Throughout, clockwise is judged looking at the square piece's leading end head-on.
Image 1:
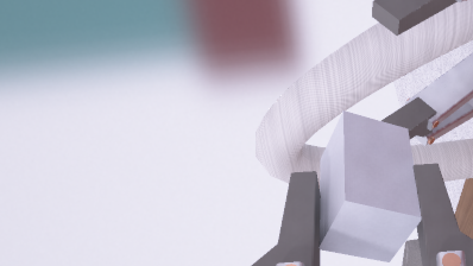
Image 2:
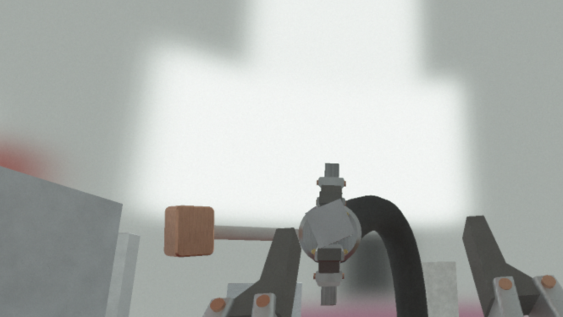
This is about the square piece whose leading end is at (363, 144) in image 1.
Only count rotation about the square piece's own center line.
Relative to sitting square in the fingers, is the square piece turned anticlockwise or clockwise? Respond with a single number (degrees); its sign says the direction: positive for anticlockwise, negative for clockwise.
24
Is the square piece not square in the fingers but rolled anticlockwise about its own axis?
yes
